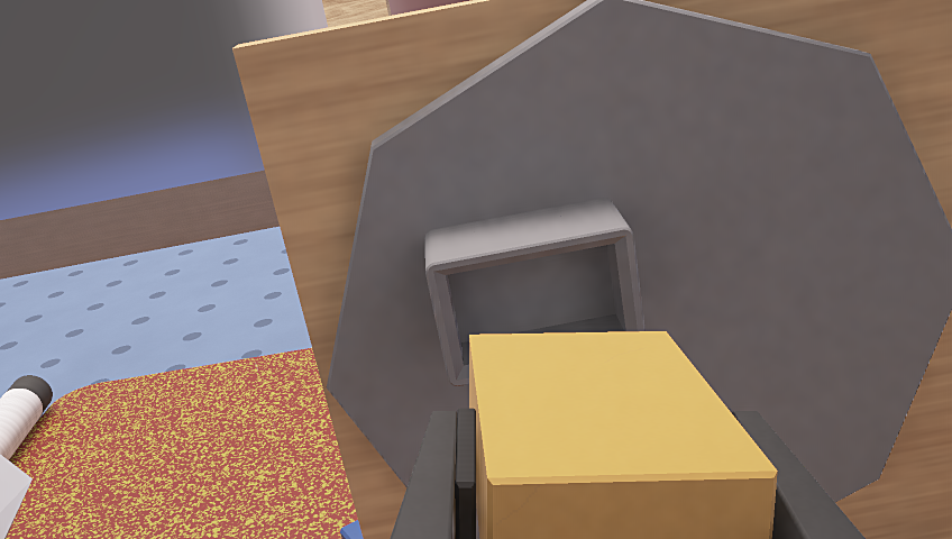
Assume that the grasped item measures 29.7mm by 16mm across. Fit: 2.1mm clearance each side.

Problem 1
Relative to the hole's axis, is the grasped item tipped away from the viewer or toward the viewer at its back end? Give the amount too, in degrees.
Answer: Toward, 6.8°

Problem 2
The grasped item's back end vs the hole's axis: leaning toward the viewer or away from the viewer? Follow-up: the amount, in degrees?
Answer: Toward, 6.8°

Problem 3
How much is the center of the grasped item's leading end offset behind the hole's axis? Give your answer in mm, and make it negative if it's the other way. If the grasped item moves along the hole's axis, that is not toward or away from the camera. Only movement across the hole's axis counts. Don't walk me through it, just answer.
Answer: -6.6

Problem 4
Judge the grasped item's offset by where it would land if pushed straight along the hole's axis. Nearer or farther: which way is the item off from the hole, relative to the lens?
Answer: Nearer

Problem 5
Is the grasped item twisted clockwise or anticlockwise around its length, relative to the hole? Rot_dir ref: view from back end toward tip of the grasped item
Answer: Clockwise

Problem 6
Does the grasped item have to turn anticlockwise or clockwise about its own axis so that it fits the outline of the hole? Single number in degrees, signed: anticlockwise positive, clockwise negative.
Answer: 10.2
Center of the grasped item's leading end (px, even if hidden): (566, 381)
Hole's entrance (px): (538, 309)
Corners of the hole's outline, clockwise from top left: (445, 278), (616, 246), (628, 339), (464, 369)
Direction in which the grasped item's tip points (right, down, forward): [-0.05, -0.24, 0.97]
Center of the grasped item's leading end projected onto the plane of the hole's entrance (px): (533, 279)
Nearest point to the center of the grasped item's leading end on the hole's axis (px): (573, 418)
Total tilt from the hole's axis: 6.9°
